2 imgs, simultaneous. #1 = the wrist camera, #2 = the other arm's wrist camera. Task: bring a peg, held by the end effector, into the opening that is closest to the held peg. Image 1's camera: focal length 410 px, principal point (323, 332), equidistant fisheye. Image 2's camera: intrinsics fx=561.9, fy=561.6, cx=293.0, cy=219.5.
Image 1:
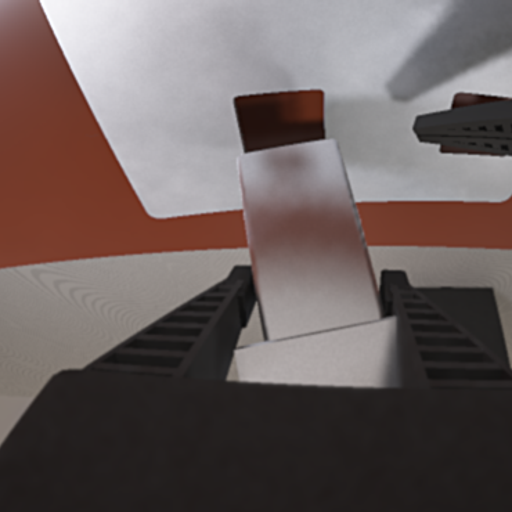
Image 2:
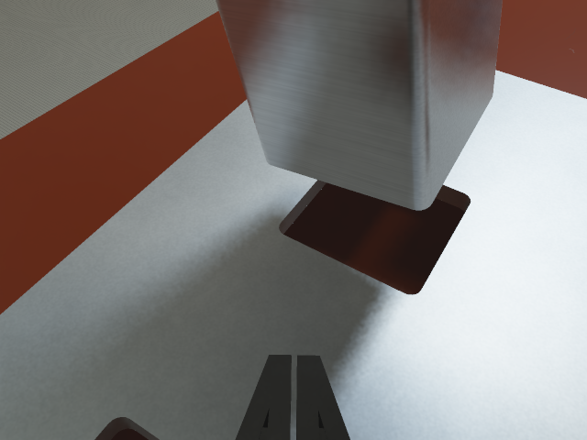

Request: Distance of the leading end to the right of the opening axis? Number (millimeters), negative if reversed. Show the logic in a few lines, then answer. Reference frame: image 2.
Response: Leading end at (379, 128), opening at (377, 213)
Gap along the axis ≈ 31.2 mm
Pushed straight in, it lands at (364, 217)
Its miss has a component of 11.7 px to the left
Scale that way ≈ 3.61 px/mm
Offset = 11.7 / 3.61 = 3.2 mm
Answer: -3.2
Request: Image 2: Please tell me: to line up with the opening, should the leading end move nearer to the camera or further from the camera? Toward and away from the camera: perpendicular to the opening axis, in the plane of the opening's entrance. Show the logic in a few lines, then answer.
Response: Image 2: leading end at (379, 128), opening at (377, 213)
Image 1: leading end at (289, 173), opening at (281, 126)
Let g be the gap along the axis, d the offset away from image 2's camera, and s the offset to the right in image 2
s ≈ -3.2 mm
In image 2 it looks 19.8 mm out along the axis: 0.69 g + 0.73 d + 0.01 s = 19.8
In image 1 it looks 3.5 mm across the axis (right is positive): -0.91 d - 0.41 s = 3.5
Solving: g = 31.3 mm, d = -2.4 mm
Answer: Further
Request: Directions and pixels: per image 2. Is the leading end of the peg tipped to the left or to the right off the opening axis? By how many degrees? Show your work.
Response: Leading end at (379, 128)
30 mm back along its center line: (368, 14)
If it were straight, that would be at (399, 8)
The difference has a component of 29.2 px to the left
At about 5.11 px/mm, that's 29.2 / 5.11 = 5.7 mm
Its rear end leans asin(5.7 / 30) = 11° that way, so its leading end points to the right
Answer: Right, 11°
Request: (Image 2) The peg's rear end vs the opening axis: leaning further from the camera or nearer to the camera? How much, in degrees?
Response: Nearer, 5°
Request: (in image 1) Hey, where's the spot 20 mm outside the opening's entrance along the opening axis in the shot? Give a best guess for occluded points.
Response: (281, 153)
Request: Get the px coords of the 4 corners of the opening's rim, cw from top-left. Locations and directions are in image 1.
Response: (231, 96), (325, 88), (325, 154), (245, 160)
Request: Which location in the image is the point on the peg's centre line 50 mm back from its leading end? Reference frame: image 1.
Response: (311, 277)
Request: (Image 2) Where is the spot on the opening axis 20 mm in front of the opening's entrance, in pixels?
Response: (387, 159)
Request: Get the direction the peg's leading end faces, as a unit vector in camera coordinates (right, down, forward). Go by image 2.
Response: [0.19, 0.63, 0.76]
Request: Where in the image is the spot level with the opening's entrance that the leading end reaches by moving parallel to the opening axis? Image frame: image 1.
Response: (289, 129)
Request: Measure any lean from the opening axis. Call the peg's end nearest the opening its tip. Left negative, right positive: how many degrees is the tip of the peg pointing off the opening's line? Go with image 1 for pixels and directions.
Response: -9°
